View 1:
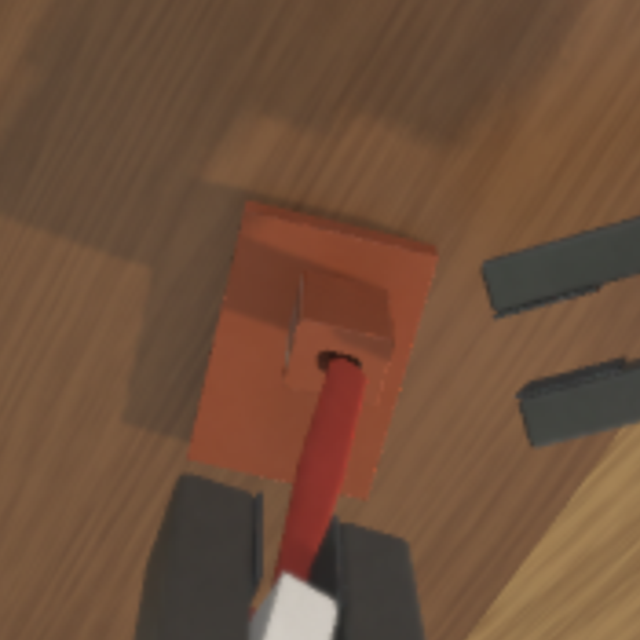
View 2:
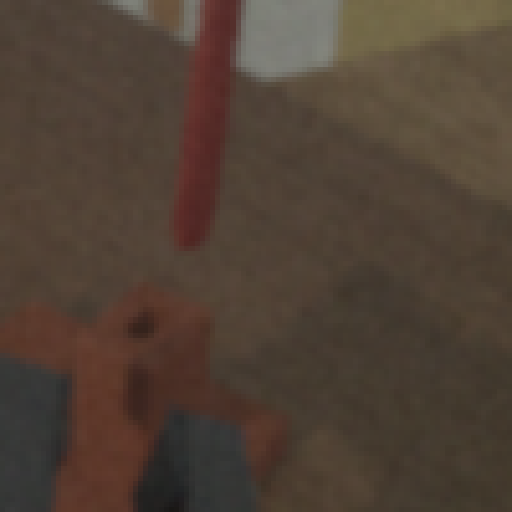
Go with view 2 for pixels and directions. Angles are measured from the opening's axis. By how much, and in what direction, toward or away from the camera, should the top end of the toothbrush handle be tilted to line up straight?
5° toward the camera

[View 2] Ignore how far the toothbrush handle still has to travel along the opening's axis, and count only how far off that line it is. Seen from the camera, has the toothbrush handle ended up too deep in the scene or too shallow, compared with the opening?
Too shallow

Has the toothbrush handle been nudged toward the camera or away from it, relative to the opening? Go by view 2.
Toward it

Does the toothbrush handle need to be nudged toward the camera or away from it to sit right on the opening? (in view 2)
Away from it

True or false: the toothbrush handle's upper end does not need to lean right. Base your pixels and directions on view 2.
true

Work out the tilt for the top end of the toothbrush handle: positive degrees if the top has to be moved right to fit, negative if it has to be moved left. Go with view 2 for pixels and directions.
-3°

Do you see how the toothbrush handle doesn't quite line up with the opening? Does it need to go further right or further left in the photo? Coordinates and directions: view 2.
It needs to go further left.

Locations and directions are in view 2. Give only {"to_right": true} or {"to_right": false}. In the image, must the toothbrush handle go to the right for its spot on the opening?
{"to_right": false}

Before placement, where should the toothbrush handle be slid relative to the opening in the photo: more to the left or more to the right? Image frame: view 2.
It should be slid more to the left.

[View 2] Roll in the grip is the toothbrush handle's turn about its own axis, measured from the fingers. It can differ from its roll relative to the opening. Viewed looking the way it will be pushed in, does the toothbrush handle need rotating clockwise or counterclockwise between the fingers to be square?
counterclockwise

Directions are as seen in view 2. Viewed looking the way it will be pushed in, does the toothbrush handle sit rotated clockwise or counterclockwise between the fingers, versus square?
clockwise

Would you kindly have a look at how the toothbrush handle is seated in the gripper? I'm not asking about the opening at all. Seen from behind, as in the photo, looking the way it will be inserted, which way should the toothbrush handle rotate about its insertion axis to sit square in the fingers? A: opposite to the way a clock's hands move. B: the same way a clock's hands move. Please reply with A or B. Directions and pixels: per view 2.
A

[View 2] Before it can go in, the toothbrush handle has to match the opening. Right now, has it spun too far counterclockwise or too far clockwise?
clockwise

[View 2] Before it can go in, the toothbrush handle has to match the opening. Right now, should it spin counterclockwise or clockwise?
counterclockwise

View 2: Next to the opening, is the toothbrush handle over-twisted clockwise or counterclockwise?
clockwise
